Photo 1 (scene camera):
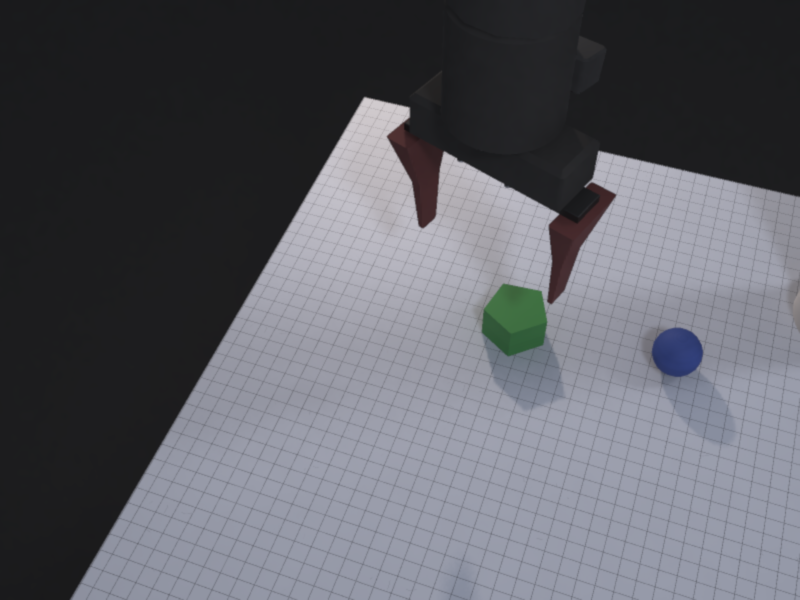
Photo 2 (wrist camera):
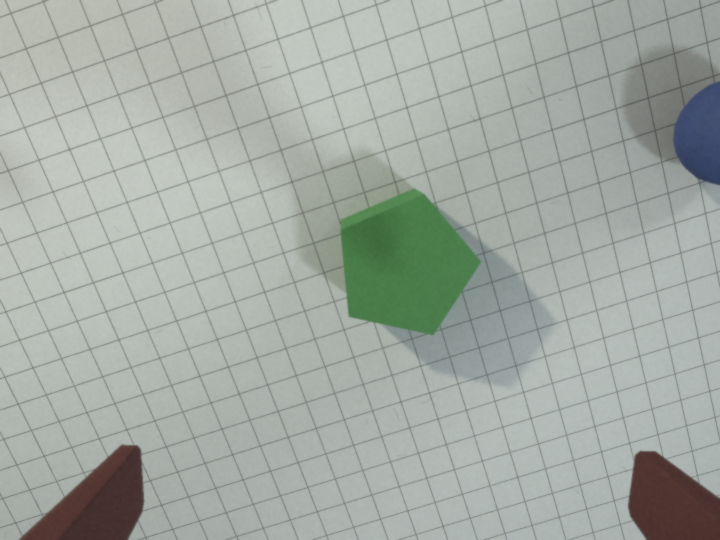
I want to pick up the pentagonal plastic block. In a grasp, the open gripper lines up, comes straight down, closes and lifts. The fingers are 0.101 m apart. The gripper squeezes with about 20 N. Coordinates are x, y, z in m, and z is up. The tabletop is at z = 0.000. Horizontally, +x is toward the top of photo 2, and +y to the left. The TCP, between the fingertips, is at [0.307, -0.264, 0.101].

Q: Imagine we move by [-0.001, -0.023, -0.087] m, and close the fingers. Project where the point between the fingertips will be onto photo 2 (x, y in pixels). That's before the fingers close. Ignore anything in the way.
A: [435, 342]

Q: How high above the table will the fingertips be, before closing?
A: 0.014 m

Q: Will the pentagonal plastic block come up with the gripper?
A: No.

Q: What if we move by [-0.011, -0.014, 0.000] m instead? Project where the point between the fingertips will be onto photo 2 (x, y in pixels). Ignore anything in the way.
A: [455, 522]

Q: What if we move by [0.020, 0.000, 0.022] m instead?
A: [401, 443]

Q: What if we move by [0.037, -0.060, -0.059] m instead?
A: [579, 249]

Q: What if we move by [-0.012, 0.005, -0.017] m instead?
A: [364, 483]

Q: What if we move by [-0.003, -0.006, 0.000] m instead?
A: [416, 488]

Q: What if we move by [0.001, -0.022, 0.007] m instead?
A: [503, 493]
